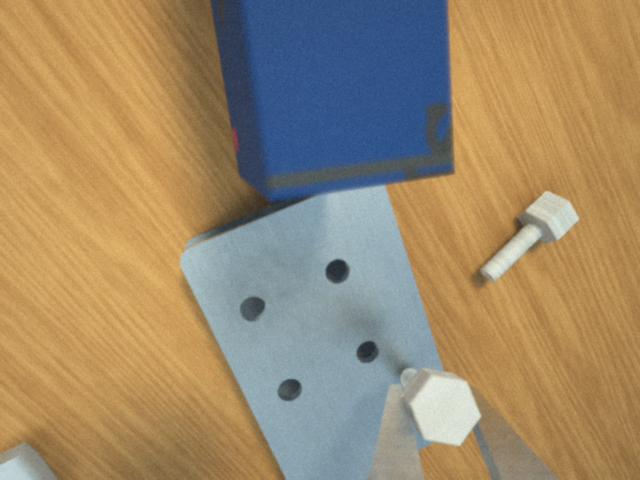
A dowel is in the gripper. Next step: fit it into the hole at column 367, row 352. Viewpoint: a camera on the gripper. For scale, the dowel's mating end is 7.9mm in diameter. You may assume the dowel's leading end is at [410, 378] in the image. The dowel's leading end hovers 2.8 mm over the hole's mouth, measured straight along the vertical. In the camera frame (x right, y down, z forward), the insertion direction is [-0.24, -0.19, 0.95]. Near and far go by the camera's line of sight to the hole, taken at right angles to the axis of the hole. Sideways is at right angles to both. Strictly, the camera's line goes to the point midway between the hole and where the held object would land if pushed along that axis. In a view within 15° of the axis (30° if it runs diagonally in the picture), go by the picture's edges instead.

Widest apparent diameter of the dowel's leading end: 21 px
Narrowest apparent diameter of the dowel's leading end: 20 px
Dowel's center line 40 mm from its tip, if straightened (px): [471, 449]

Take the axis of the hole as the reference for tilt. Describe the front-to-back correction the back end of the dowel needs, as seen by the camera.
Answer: Leaning away from the camera
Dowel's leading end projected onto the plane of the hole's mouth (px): [407, 374]

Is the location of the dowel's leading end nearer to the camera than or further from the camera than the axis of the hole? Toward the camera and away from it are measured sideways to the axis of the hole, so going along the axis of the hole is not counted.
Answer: Further

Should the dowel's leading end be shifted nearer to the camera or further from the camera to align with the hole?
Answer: Nearer
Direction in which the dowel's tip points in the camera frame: [0.00, 0.14, 0.99]

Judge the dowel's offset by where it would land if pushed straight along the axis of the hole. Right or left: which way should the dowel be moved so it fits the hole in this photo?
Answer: left
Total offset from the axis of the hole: 20.9 mm
